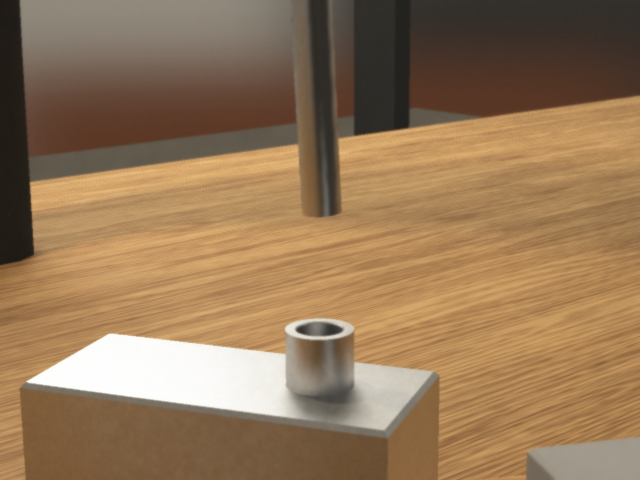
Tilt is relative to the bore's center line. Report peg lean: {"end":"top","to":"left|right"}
{"end":"top","to":"left"}
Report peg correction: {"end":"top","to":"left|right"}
{"end":"top","to":"right"}
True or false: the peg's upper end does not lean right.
true
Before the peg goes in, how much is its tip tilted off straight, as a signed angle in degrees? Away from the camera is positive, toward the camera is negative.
+2°
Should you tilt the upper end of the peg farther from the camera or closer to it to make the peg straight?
farther
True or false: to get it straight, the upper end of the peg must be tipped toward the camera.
False
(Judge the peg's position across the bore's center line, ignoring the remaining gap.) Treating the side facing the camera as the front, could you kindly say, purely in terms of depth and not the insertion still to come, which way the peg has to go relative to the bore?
Toward the front
